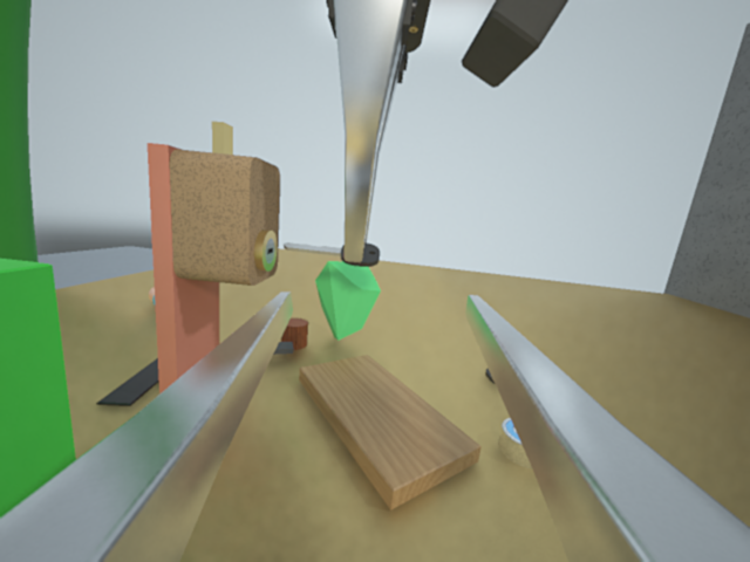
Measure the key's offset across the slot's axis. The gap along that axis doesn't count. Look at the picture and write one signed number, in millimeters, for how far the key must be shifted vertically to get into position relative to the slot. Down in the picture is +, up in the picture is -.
+4.0 mm
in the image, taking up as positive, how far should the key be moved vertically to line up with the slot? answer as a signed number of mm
-4.0 mm
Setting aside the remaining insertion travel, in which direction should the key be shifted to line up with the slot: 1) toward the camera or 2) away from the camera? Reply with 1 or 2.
1
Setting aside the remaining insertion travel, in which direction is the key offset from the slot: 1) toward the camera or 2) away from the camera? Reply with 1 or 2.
2
